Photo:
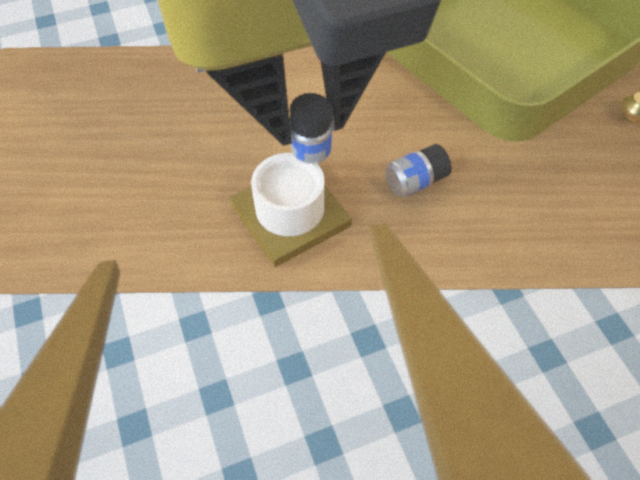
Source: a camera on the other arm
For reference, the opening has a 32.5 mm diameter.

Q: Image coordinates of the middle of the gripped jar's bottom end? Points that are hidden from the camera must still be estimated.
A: x=311, y=150
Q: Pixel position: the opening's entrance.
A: x=287, y=180
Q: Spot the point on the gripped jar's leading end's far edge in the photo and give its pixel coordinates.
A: x=310, y=137
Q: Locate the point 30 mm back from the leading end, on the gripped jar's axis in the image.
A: x=310, y=114
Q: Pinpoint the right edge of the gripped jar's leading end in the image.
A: x=327, y=149
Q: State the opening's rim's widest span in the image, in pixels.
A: 57 px
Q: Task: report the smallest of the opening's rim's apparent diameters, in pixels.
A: 45 px
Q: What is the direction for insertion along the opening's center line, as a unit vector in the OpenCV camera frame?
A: [0.01, 0.54, 0.84]
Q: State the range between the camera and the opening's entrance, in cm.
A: 34.4 cm
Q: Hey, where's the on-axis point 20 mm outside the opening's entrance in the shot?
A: x=285, y=157
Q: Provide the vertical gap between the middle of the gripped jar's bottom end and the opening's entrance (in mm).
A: 3.3 mm
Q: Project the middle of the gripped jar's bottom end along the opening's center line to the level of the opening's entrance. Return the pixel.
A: x=311, y=154
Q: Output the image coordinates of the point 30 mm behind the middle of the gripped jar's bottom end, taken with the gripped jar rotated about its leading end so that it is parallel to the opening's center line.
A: x=310, y=113
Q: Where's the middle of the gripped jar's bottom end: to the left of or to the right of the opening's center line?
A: Right
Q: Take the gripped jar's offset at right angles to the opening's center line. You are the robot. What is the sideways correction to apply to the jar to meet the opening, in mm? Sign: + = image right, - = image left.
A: -14.6 mm
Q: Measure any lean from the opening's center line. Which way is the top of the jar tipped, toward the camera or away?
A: toward
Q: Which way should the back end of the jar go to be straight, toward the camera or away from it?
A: Away from the camera, by 2.2°.
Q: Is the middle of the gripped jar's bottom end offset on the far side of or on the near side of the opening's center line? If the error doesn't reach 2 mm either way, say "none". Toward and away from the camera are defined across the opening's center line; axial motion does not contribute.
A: Far side
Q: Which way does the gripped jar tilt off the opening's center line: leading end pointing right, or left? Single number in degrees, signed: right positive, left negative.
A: 0.0
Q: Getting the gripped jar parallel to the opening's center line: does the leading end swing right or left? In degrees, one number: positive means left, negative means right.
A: 0.0
